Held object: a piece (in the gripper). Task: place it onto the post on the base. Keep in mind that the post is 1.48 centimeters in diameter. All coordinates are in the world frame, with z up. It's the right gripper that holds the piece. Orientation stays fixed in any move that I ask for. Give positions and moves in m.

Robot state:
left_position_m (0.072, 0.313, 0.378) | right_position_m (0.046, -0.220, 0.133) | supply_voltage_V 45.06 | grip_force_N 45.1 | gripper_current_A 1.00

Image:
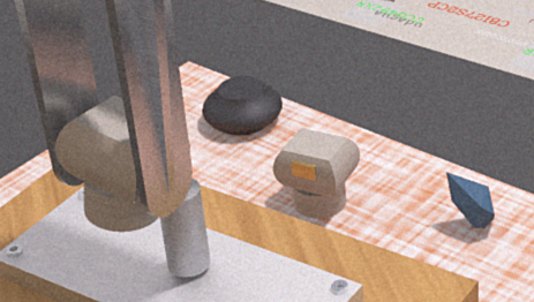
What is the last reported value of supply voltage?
45.06 V
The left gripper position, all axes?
(0.072, 0.313, 0.378)
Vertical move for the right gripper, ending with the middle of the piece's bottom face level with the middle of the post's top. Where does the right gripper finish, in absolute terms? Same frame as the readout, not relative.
(0.046, -0.220, 0.129)
